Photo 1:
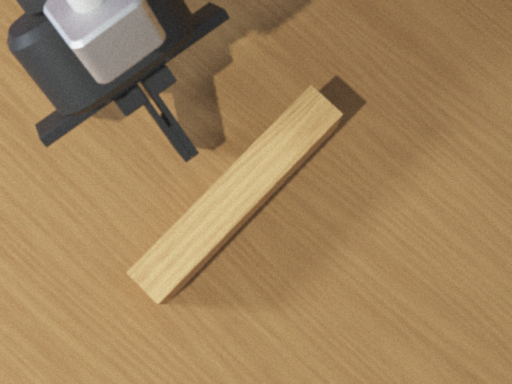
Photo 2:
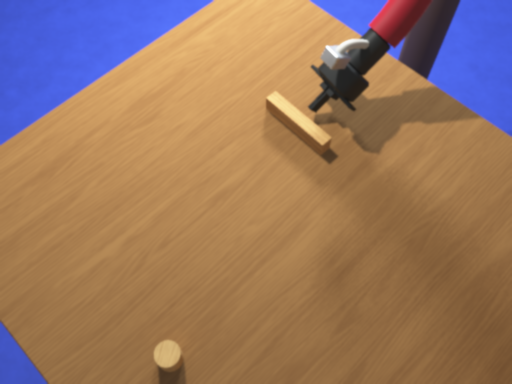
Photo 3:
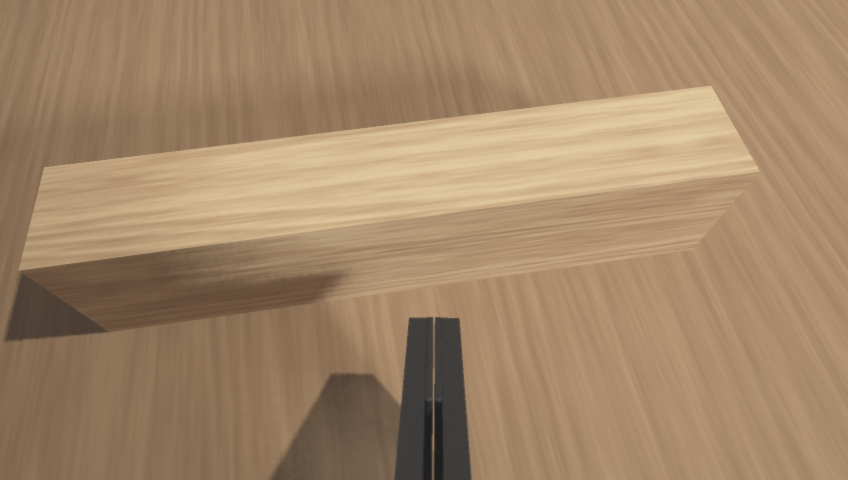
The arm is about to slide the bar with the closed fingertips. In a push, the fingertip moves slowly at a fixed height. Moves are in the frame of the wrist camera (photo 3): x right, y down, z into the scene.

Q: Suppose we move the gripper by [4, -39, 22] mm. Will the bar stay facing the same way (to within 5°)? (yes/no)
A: no

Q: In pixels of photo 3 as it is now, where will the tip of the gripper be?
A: [450, 168]
